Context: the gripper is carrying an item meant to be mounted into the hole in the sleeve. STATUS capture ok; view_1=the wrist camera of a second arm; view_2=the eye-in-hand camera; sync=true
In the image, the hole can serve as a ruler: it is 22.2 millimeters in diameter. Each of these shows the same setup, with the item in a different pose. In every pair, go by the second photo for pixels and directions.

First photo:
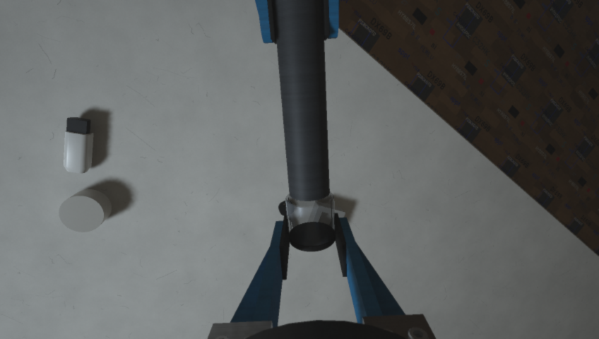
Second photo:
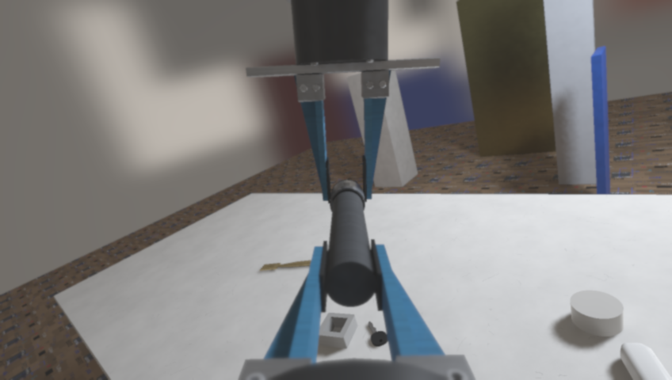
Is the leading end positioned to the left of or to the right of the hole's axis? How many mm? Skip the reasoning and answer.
0.0 mm
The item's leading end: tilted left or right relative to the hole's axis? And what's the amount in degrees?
0°
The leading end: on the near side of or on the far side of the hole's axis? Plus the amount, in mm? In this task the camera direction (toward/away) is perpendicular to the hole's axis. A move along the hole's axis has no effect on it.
0.0 mm
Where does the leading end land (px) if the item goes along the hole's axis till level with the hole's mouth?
(347, 204)

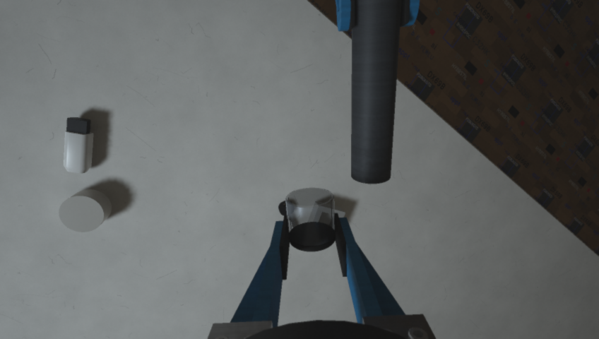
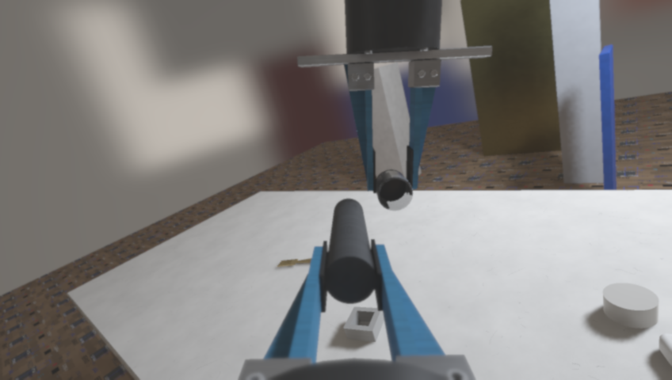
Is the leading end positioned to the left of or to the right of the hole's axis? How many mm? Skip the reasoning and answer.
Left, 34.7 mm
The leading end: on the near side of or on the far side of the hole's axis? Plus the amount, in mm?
Far side, 2.5 mm
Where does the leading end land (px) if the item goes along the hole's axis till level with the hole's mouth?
(348, 210)

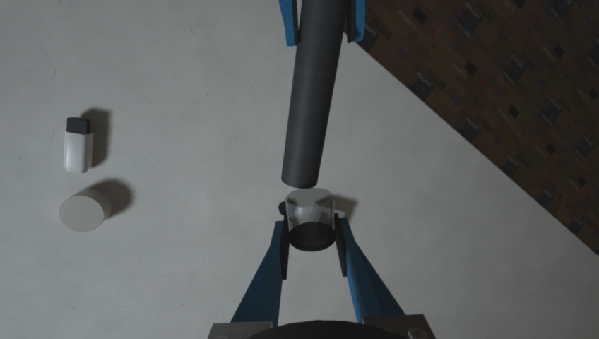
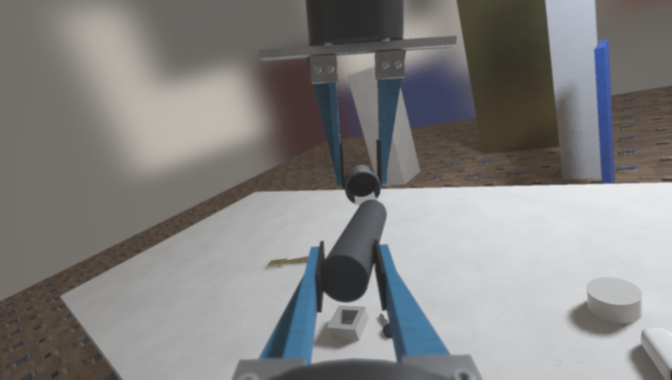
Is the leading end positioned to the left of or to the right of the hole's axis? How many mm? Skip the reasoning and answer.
Right, 2.1 mm
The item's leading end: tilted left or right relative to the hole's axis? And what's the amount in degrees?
Right, 10°
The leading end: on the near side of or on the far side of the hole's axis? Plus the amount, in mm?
Far side, 18.1 mm
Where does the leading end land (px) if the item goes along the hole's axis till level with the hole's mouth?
(371, 212)
